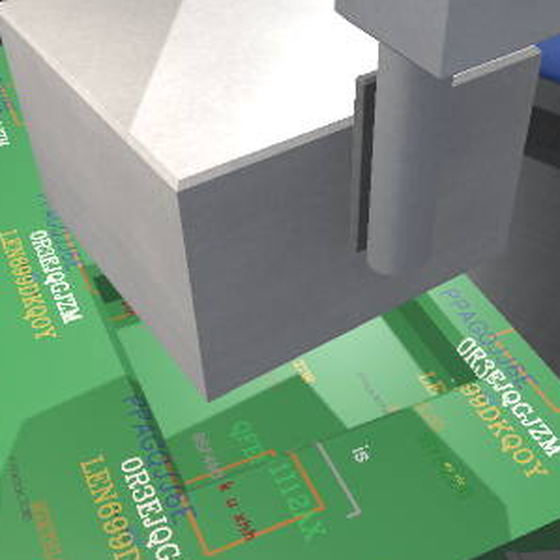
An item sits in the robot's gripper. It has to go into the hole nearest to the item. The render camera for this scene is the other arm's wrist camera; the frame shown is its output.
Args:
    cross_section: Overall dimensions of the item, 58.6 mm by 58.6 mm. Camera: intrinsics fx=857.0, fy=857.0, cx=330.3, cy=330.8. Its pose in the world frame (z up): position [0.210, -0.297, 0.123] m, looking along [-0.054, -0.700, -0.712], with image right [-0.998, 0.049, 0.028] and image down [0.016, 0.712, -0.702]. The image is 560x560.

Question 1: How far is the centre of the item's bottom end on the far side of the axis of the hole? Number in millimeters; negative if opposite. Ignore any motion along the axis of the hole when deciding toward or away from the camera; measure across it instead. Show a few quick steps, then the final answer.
Lower end at (269,231), hole at (276,318)
Gap along the axis ≈ 24.4 mm
Pushed straight in, it lands at (272,327)
Its miss has a component of 8.7 px to the near side
Scale that way ≈ 3.53 px/mm
Offset = 8.7 / 3.53 = 2.5 mm
=> -2.5

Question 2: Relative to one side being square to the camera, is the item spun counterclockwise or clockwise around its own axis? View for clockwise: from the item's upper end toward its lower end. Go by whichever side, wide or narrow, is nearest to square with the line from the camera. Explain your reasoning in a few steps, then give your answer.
Across its lower end, its midline runs from (123,293) to (393,178)
Square to the camera, that would run from (107,239) to (426,223)
So it's rolled about 31° counterclockwise
=> counterclockwise

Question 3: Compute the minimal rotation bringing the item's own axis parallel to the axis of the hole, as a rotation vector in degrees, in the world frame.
[-1, -1, 0]

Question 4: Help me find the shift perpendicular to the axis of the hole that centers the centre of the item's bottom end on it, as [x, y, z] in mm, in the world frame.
[-0.9, -2.5, 0.0]

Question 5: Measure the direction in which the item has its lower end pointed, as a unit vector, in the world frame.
[-0.02, 0.01, -1.00]

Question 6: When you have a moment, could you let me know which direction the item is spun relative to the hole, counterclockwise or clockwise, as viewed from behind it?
Counterclockwise

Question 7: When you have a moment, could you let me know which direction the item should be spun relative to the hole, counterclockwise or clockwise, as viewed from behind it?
Clockwise

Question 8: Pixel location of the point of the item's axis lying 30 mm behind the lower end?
(260,76)

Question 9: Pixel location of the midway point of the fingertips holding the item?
(264,141)

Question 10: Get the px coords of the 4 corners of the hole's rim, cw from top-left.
(90,270), (341,200), (481,372), (186,483)

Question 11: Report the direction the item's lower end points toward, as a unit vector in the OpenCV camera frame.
[-0.01, 0.71, 0.71]
